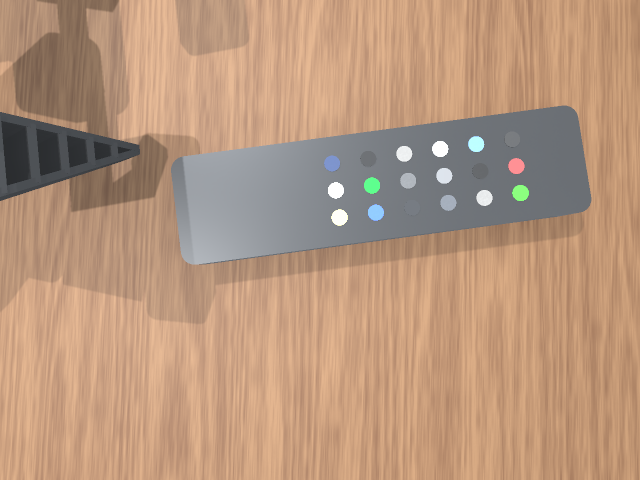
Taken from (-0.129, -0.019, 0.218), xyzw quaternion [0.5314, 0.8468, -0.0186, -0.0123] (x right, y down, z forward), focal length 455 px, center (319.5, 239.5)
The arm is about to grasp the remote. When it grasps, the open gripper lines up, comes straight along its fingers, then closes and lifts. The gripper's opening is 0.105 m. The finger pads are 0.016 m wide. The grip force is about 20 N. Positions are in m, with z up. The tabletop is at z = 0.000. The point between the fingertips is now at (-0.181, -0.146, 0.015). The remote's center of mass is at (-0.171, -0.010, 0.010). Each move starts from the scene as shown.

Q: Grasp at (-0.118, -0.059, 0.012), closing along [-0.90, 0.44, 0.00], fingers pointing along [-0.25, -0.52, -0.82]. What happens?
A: A finger hits the remote on the way in.

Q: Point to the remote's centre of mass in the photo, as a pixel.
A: (378, 187)

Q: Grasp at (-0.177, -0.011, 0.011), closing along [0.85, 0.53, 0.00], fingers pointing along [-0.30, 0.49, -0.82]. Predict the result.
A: It's held firmly, and lifts cleanly.

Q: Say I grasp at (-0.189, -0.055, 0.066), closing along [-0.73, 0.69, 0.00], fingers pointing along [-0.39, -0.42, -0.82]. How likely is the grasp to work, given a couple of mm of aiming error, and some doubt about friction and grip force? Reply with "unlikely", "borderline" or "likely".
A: unlikely

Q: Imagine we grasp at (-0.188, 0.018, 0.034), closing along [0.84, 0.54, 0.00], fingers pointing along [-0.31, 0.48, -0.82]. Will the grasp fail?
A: Yes

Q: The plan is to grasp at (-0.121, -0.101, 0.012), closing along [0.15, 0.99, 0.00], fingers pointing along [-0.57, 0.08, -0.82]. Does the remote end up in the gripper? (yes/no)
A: no

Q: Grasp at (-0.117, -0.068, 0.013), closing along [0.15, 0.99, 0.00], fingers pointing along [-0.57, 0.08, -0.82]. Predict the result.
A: It slips out as the fingers close.

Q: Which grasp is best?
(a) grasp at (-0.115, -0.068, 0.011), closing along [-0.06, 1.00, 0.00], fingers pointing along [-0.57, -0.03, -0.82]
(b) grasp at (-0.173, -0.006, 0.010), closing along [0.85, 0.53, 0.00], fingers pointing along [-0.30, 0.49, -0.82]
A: (b)

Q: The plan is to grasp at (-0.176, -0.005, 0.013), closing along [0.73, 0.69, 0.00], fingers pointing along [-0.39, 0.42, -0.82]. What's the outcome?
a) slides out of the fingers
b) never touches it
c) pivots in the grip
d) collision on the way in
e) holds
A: e

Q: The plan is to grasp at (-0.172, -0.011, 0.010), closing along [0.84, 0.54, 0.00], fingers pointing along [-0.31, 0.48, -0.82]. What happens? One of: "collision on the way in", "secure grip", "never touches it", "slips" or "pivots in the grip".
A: secure grip

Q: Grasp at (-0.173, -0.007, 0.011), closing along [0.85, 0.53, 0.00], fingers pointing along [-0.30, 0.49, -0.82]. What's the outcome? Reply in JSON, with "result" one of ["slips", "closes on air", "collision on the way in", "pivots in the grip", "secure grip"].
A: {"result": "secure grip"}
